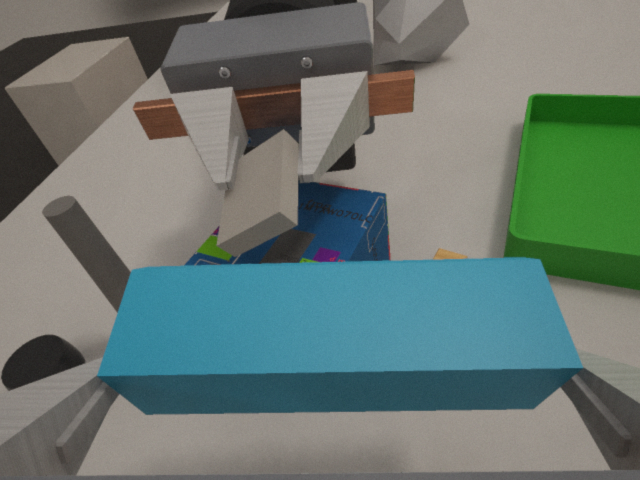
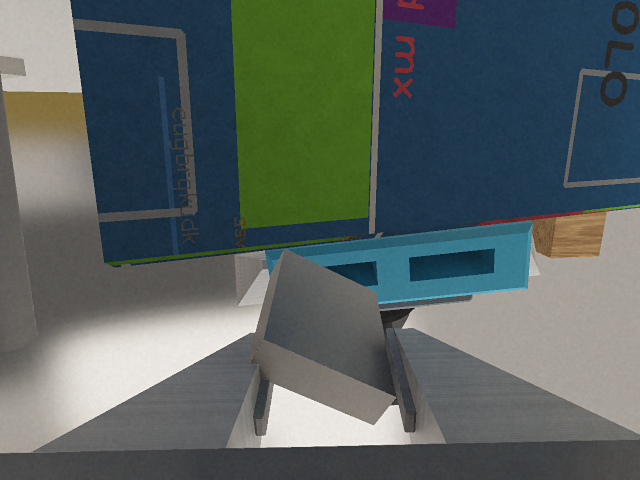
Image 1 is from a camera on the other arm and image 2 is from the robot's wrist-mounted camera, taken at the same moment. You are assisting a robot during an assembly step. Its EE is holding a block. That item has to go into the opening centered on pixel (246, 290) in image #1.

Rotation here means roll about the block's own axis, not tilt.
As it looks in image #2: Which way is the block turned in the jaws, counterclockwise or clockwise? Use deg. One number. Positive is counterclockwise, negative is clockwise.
-30
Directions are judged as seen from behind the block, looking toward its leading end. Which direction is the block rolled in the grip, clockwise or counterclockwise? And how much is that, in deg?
30° clockwise
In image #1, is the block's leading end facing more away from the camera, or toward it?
toward
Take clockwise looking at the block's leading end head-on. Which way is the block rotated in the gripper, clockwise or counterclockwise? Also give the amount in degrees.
30° counterclockwise
